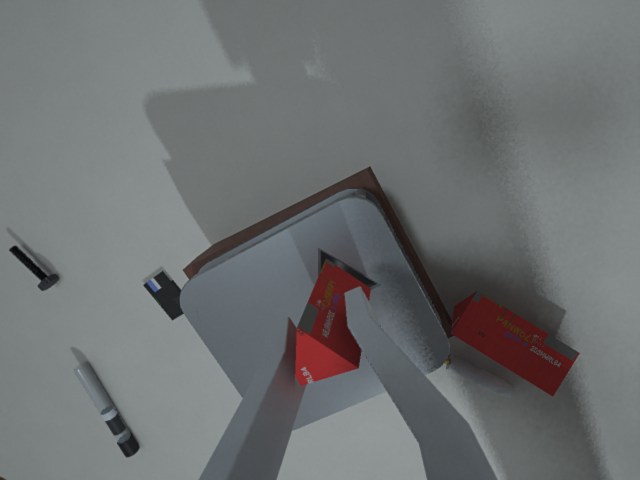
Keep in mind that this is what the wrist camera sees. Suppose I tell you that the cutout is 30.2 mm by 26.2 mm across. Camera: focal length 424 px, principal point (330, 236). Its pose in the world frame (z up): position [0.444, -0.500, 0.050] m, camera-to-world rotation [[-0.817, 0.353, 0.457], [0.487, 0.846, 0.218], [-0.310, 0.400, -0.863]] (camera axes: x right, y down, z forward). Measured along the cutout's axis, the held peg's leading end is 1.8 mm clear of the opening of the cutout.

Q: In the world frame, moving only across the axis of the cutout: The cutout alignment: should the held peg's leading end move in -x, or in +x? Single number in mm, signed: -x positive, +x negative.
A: 0
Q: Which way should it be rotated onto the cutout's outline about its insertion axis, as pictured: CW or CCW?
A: CCW
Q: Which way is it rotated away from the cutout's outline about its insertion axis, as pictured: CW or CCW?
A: CW
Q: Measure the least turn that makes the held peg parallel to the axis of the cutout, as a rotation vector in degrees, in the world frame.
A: [1, -7, 0]
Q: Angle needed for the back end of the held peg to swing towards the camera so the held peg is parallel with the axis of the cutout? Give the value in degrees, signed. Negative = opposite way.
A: 5
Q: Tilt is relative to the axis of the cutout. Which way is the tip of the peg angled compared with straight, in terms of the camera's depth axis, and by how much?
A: Toward the camera, 5°
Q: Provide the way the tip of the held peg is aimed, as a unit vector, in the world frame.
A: [0.17, -0.02, -0.99]
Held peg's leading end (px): (339, 284)
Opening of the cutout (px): (339, 283)
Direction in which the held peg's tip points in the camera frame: [0.16, -0.35, 0.92]
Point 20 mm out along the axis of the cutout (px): (336, 302)
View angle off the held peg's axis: 28°
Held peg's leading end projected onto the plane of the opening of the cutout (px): (340, 283)
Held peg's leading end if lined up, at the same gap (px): (338, 284)
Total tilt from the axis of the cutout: 7°
